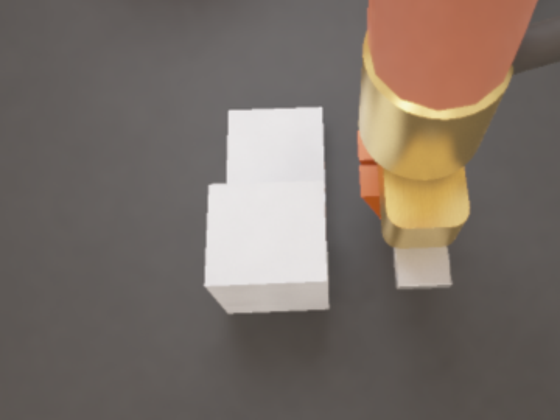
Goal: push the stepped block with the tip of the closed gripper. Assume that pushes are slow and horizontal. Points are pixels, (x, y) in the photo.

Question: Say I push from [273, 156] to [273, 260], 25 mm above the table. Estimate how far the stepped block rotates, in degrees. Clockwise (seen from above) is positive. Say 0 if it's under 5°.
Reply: 0
